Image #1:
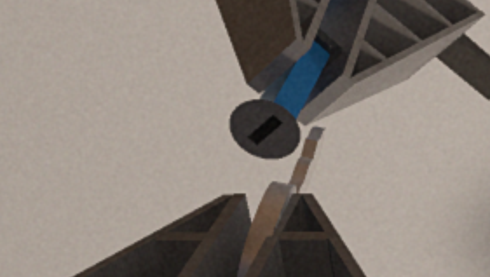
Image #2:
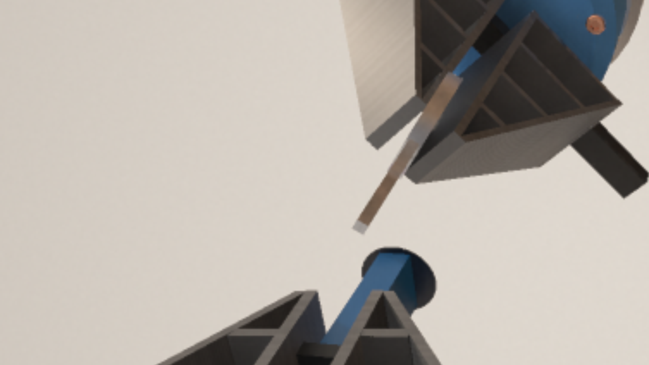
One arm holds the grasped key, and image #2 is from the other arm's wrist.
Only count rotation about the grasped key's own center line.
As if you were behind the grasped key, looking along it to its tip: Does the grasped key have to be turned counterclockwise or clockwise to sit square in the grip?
counterclockwise

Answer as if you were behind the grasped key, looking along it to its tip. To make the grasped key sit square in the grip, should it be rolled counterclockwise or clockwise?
counterclockwise

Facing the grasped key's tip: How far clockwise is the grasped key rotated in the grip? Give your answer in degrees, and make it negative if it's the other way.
-15

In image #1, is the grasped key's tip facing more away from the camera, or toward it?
away
